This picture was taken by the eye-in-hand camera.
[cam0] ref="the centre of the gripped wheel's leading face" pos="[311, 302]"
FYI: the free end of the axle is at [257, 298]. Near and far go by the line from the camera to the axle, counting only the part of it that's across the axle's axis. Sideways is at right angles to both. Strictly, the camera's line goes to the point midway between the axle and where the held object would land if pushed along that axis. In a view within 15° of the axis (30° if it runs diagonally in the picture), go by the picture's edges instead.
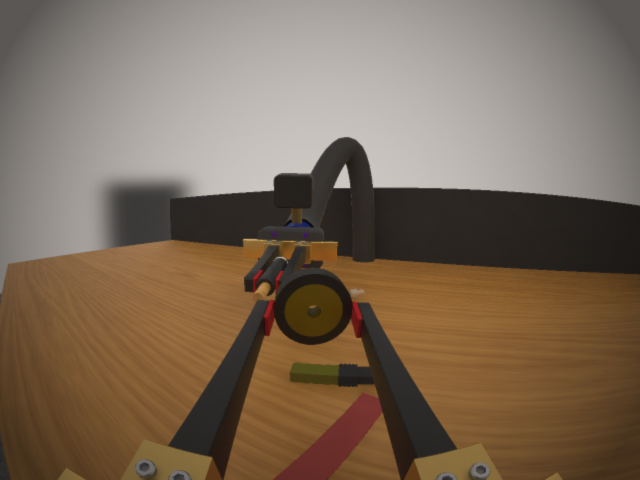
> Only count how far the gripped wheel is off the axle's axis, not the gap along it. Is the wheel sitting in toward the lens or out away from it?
in
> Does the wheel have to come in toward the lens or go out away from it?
out
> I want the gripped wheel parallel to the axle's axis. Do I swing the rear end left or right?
Left
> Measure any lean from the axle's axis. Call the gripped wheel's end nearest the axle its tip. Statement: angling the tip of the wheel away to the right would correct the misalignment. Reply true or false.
true
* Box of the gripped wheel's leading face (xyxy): [274, 267, 347, 333]
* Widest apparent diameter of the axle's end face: 12 px
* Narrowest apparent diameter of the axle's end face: 10 px
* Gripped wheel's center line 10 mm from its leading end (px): [313, 309]
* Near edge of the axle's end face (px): [259, 293]
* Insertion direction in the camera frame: [0.03, -0.17, 0.98]
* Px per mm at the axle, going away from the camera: 1.5
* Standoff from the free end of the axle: 6.5 mm
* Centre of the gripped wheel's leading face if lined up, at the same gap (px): [255, 302]
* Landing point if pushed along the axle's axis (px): [312, 297]
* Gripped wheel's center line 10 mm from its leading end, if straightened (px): [310, 309]
